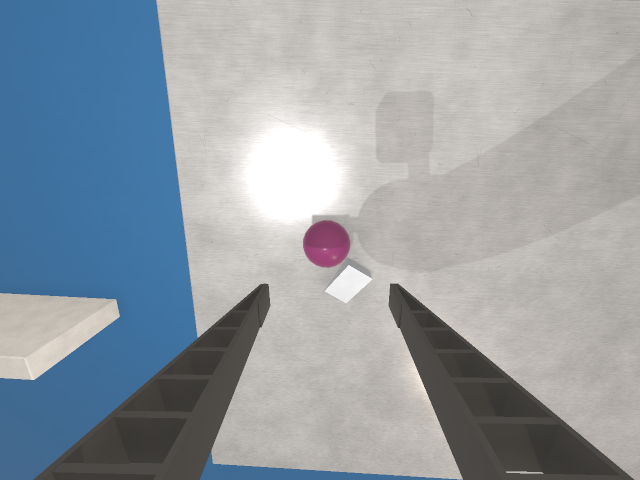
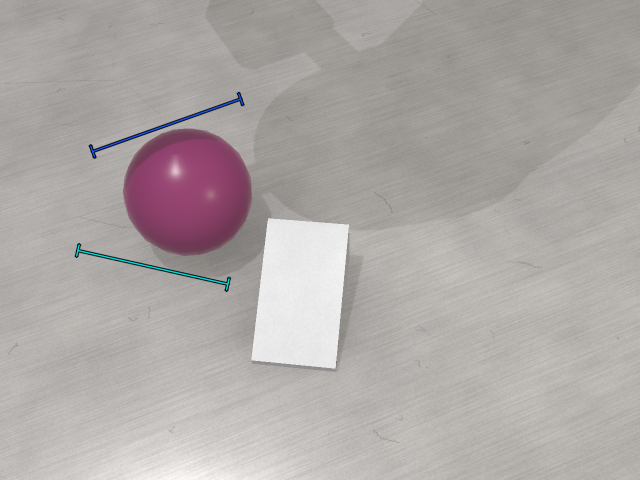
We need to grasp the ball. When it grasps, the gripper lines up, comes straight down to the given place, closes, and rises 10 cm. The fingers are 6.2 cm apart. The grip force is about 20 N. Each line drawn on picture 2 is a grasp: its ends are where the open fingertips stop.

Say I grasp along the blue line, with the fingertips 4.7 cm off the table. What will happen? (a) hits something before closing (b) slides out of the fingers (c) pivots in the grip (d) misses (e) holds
b
